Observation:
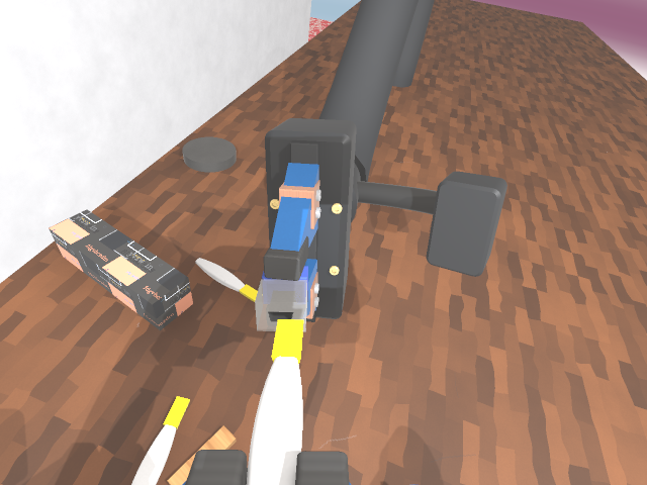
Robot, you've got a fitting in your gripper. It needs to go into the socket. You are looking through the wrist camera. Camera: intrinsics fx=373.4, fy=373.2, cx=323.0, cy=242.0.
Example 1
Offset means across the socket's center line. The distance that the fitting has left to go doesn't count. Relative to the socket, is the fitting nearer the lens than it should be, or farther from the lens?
Nearer

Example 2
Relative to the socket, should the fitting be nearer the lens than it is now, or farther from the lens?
Farther

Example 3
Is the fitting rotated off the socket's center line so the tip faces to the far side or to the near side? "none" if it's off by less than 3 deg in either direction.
none

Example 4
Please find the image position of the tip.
(290, 323)

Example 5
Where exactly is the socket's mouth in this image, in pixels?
(280, 317)

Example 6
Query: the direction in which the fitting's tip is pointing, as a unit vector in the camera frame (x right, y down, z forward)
[0.00, -0.45, 0.89]

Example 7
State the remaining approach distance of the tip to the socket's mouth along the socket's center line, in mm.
10.2 mm

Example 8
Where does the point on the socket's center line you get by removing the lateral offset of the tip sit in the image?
(277, 336)

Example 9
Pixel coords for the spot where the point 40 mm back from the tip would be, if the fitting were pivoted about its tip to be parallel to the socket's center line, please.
(276, 440)

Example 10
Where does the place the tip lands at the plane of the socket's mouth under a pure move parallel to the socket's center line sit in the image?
(293, 304)
